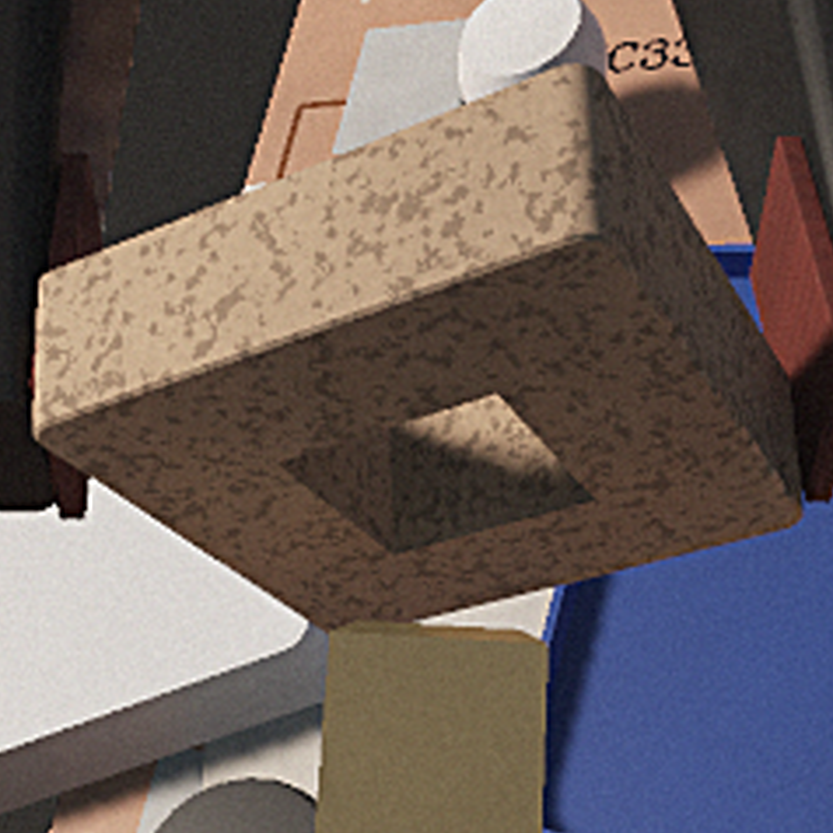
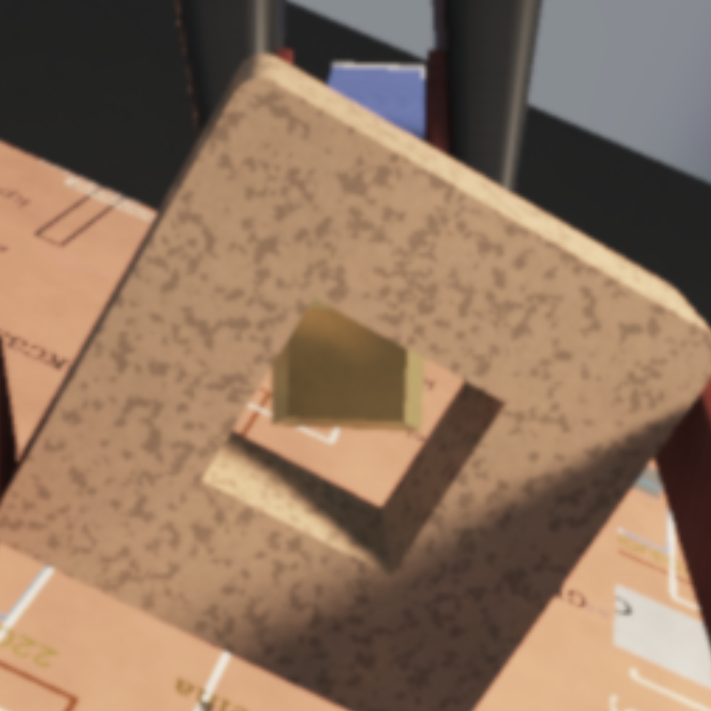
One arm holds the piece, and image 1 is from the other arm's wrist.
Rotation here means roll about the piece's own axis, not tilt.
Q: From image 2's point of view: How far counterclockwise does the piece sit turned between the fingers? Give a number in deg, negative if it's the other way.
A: -29

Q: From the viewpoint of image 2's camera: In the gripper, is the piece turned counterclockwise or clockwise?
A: clockwise

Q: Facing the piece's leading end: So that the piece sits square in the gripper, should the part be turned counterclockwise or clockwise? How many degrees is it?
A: clockwise, 29°
